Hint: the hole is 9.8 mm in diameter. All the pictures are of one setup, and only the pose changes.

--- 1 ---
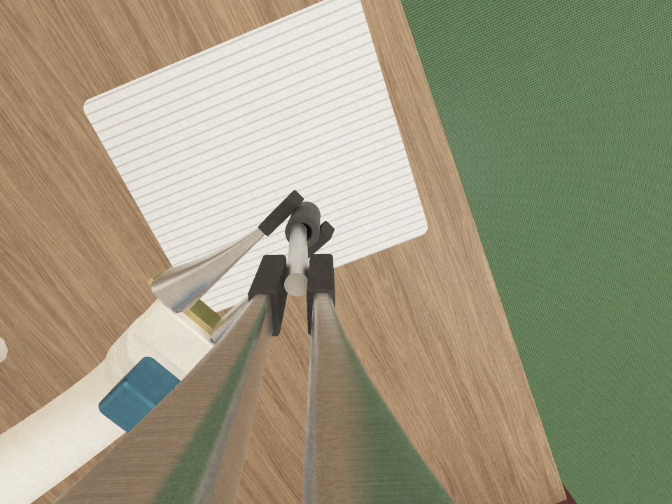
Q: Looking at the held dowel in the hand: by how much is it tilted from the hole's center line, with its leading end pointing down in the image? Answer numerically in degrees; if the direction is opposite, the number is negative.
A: 0
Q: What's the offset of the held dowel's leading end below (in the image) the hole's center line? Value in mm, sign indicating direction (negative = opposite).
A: -1.2
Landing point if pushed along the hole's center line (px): [298, 230]
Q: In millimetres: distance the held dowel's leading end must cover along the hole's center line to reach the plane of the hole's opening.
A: Hard to tell from nearly end-on: probably 0 to 6 mm. A look from the side would settle it.

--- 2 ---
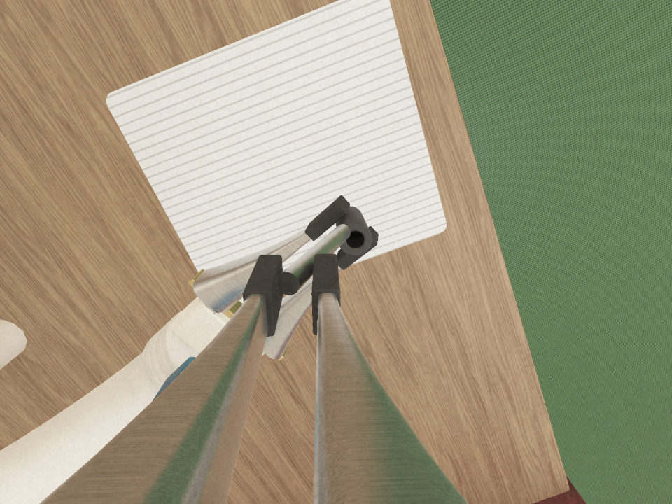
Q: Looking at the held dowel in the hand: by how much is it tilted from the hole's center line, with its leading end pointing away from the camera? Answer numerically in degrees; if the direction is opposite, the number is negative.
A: 6
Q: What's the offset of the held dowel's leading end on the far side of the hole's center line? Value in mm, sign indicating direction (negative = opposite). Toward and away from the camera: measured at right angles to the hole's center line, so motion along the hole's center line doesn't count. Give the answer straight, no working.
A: -7.0
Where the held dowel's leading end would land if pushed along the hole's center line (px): [342, 230]
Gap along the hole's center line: 3.1 mm
